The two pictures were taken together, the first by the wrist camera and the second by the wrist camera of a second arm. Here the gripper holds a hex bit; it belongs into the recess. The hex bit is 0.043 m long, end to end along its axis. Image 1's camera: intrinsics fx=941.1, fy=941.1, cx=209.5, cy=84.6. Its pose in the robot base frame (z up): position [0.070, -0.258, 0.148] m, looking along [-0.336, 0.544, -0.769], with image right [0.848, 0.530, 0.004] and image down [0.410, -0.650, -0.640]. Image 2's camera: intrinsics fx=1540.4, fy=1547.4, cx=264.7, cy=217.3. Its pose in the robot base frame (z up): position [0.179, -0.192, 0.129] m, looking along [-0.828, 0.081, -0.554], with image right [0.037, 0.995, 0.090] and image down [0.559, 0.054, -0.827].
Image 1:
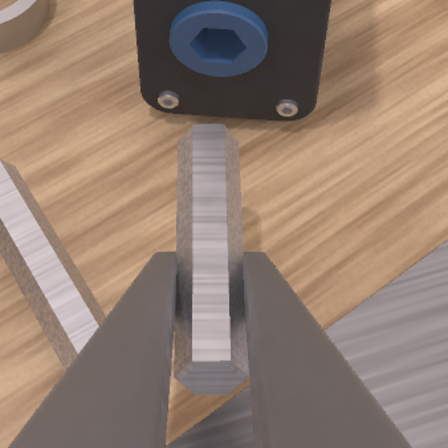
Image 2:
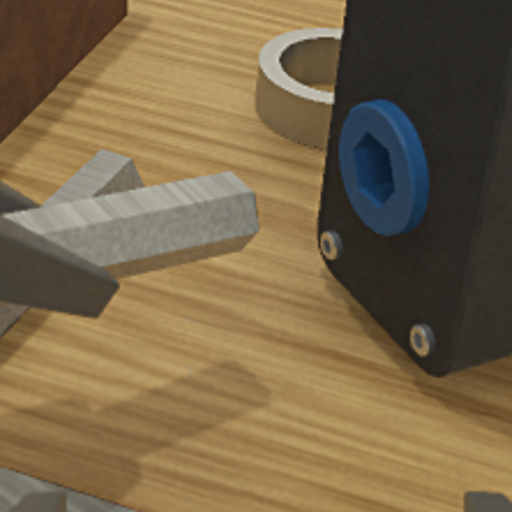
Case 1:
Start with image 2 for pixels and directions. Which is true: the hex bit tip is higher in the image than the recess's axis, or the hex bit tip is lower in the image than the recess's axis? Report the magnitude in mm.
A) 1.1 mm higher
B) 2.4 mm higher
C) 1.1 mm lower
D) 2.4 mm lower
C
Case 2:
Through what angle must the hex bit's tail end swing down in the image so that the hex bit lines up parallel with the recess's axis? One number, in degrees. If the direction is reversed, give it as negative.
1
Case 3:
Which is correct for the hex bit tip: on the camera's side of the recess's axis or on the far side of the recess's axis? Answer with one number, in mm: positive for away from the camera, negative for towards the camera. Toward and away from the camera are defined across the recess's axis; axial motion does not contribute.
0.9
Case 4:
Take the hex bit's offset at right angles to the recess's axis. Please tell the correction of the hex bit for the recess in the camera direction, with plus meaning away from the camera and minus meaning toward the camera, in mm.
-0.9 mm
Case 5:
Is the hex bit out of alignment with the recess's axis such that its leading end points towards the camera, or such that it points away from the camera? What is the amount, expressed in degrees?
8° away
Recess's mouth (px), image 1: (218, 46)
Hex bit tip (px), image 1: (208, 139)
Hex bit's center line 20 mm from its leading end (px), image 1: (209, 240)
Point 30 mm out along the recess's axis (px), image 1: (202, 189)
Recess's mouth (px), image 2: (373, 170)
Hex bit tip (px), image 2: (239, 210)
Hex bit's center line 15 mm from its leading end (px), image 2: (135, 232)
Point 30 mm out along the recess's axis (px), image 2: (162, 219)
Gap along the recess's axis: 19.4 mm
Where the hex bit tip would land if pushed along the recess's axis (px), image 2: (371, 179)
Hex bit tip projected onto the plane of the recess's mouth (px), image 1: (217, 51)
